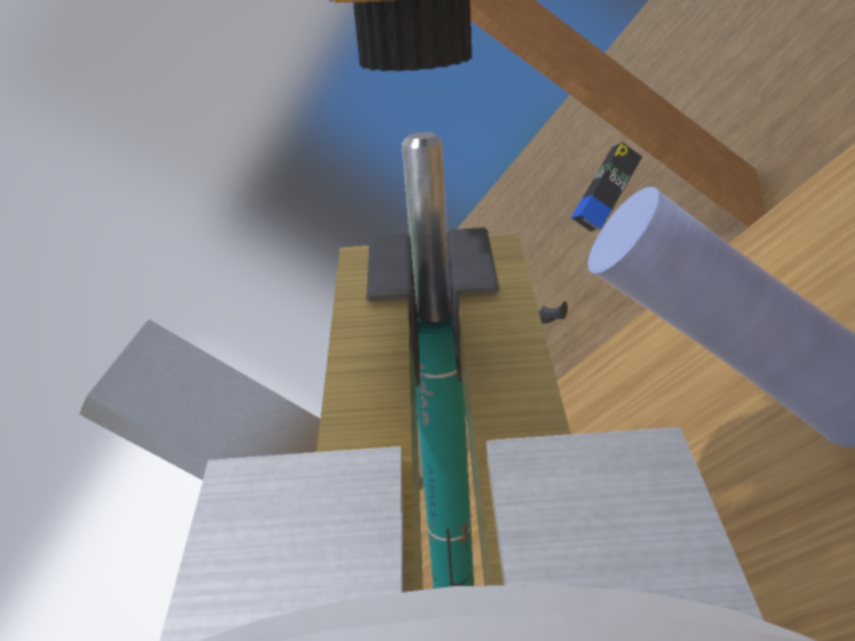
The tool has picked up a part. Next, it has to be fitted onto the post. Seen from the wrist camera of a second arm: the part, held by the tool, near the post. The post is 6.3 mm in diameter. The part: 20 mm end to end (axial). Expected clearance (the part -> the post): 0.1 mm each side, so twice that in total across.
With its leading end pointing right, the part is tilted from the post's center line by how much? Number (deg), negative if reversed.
0
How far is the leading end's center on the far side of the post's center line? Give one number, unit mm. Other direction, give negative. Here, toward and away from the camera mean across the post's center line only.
3
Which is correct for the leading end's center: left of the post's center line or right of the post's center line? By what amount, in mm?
0 mm
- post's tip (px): (421, 135)
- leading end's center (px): (416, 61)
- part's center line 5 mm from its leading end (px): (413, 25)
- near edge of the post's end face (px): (421, 139)
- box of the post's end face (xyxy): [407, 132, 435, 139]
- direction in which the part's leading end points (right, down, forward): [0.07, 0.88, 0.47]
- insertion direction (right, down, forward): [0.07, 0.88, 0.47]
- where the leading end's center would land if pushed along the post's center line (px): (421, 131)
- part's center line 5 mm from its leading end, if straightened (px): (413, 25)
